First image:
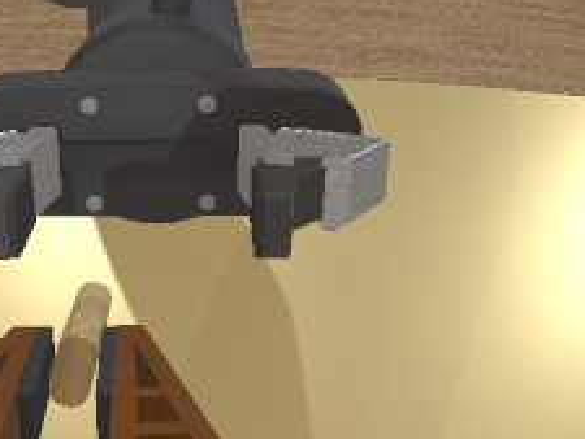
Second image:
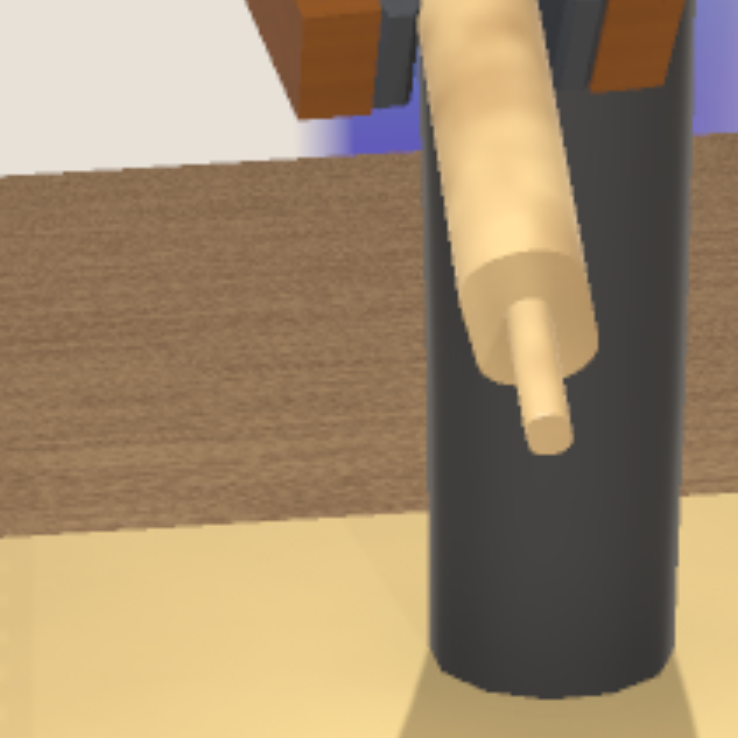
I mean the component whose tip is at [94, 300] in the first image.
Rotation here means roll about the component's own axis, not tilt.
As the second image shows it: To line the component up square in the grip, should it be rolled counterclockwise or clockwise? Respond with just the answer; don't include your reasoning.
clockwise
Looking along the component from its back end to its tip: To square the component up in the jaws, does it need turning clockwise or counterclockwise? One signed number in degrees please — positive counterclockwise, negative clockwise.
+15
